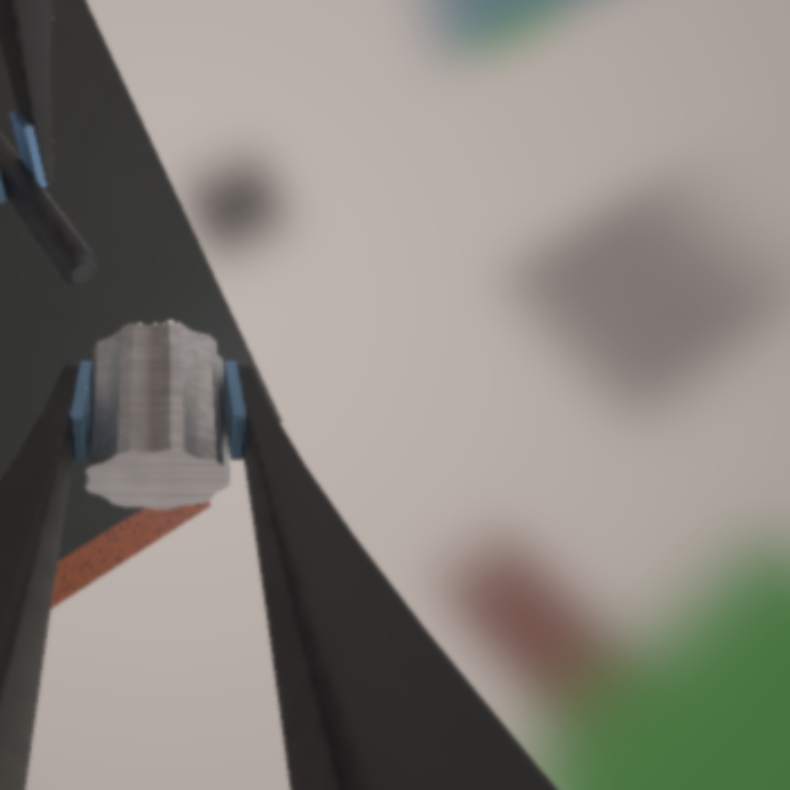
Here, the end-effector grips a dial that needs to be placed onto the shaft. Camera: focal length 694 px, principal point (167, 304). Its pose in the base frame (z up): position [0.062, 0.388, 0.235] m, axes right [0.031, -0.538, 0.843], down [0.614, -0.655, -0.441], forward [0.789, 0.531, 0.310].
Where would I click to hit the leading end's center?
(157, 358)
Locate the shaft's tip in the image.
(83, 273)
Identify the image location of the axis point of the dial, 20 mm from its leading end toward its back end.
(157, 459)
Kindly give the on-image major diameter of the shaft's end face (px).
26 px
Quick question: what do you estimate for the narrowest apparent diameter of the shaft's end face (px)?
16 px
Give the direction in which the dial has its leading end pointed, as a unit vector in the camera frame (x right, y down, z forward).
[-0.01, -0.79, 0.61]
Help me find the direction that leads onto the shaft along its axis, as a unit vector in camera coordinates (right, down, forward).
[-0.53, -0.65, 0.54]
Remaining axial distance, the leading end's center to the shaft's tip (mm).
30 mm
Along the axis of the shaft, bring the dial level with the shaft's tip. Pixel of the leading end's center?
(82, 257)
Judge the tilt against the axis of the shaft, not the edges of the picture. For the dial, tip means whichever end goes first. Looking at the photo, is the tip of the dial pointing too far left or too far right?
It's pointing too far right.
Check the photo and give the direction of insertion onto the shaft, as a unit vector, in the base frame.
[0.01, 1.00, 0.01]
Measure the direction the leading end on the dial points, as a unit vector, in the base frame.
[-0.01, 0.85, 0.53]
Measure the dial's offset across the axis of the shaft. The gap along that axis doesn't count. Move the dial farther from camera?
Yes
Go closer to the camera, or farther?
Farther.
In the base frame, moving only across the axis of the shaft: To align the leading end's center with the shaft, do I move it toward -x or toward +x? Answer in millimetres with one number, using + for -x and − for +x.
-5
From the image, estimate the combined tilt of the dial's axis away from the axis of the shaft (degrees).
31.4°
